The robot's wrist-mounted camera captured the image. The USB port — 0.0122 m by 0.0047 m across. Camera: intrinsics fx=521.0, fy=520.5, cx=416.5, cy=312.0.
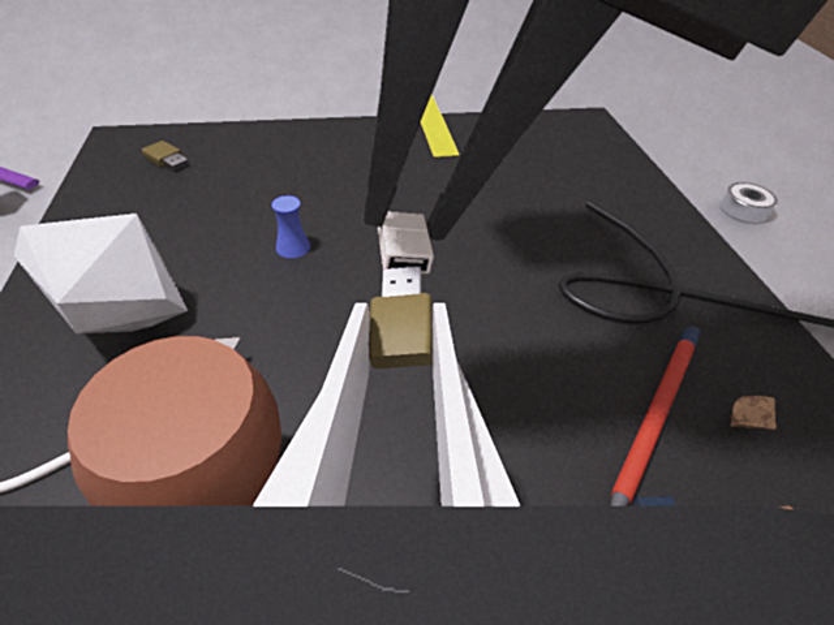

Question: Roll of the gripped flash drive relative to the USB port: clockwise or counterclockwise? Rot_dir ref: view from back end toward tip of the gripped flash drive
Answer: Counterclockwise

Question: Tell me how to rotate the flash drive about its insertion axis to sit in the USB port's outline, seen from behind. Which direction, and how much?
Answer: Clockwise, 19 degrees

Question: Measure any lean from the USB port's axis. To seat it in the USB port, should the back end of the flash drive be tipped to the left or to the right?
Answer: right

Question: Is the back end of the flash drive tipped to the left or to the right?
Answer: left

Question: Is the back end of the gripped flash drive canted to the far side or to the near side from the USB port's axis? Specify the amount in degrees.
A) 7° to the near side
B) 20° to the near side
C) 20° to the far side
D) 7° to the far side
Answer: D

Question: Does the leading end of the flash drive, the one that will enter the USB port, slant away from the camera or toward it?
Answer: toward

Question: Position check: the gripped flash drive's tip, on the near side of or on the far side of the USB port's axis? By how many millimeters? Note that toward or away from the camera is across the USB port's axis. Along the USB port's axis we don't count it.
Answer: Near side, 1 mm

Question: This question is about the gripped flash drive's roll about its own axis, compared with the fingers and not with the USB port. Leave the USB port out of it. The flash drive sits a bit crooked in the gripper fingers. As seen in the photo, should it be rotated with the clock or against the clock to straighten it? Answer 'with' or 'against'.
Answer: with

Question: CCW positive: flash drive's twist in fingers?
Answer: +8°

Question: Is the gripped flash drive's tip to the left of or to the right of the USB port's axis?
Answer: Left

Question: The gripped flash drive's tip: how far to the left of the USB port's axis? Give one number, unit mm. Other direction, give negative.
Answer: 2

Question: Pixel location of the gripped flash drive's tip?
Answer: [402, 272]

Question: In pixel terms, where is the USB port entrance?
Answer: [408, 264]

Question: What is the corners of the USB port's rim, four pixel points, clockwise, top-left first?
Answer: [391, 257], [427, 259], [425, 270], [389, 268]

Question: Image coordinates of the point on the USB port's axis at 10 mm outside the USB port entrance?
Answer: [412, 284]

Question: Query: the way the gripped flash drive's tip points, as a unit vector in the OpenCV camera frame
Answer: [0.00, -0.82, 0.58]

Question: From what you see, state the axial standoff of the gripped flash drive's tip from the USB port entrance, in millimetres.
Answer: 4 mm

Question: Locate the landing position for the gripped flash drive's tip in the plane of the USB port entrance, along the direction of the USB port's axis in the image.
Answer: [401, 263]

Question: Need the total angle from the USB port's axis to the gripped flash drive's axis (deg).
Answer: 11°
